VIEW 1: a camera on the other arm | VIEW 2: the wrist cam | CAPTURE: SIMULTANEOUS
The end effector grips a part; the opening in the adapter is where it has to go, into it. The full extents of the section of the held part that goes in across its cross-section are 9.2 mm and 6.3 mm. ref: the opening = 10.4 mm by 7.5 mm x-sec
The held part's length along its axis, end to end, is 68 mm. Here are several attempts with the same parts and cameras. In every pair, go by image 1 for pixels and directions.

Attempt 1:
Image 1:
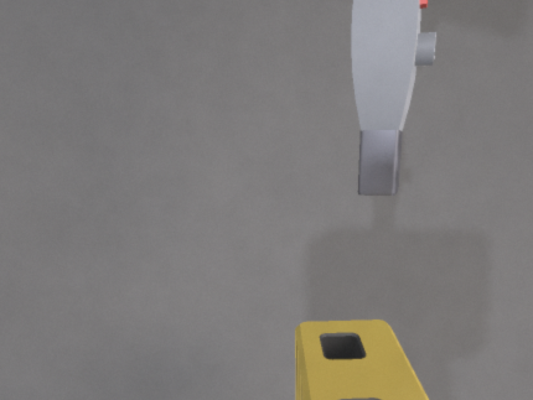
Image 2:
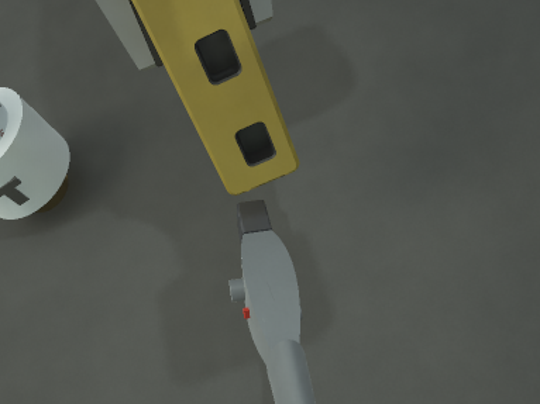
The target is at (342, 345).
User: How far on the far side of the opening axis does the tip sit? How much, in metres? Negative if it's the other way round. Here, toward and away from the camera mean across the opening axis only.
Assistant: 0.002

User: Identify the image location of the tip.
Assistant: (378, 193)

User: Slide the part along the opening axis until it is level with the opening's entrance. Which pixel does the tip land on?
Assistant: (367, 343)

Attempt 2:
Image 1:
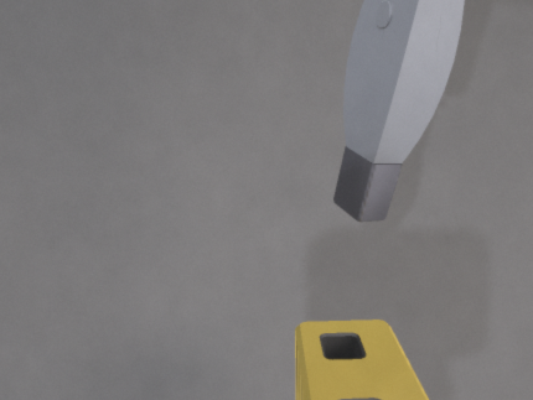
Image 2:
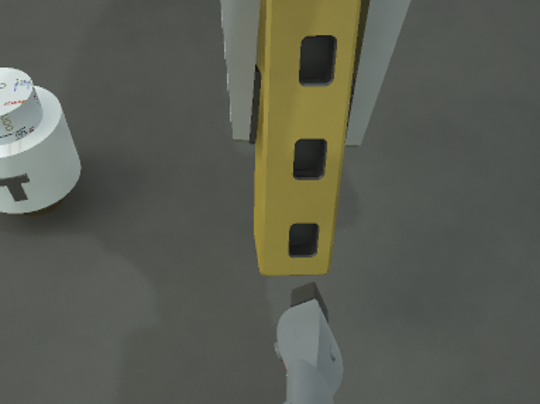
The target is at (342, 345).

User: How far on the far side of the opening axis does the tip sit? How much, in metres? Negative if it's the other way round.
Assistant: 0.003

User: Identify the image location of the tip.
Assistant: (358, 210)

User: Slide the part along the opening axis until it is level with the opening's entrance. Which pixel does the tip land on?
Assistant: (350, 339)

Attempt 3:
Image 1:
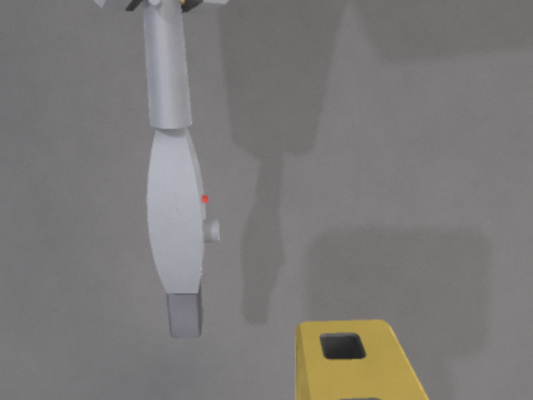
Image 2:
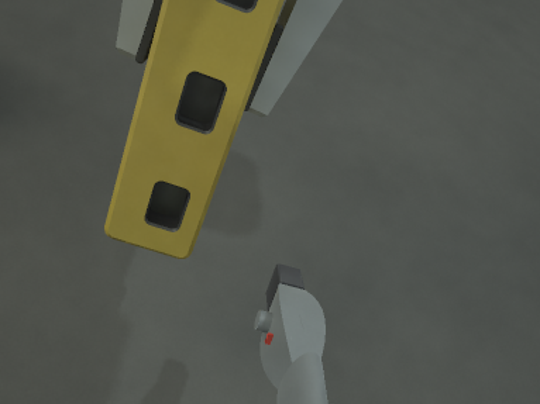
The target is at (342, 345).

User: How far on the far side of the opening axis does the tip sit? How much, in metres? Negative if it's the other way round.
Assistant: 0.010

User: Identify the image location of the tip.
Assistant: (187, 327)

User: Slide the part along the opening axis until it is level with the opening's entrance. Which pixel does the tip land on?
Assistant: (187, 329)

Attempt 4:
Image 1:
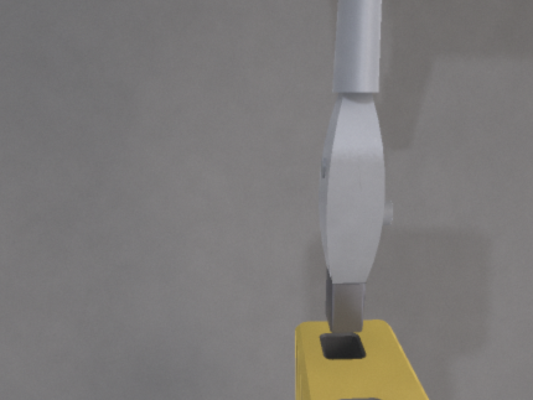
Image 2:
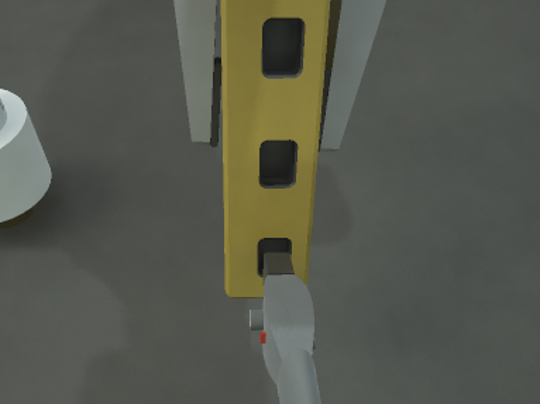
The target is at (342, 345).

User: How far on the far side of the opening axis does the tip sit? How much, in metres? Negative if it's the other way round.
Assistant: 0.000

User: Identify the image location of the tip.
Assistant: (343, 322)

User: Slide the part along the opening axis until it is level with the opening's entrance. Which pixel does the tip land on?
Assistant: (342, 345)

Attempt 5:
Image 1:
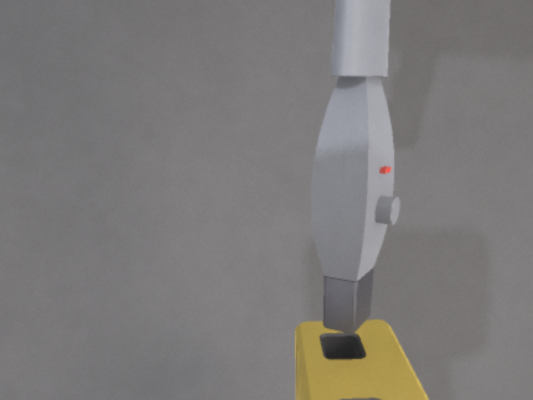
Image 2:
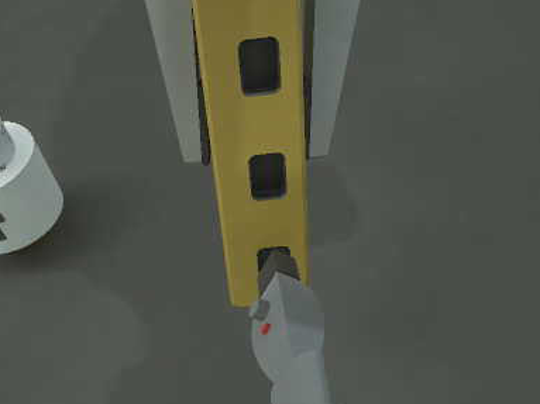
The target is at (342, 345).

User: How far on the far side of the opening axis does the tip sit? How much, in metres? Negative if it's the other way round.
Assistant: -0.004

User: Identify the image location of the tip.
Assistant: (347, 321)

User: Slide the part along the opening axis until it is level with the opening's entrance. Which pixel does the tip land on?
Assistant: (345, 354)
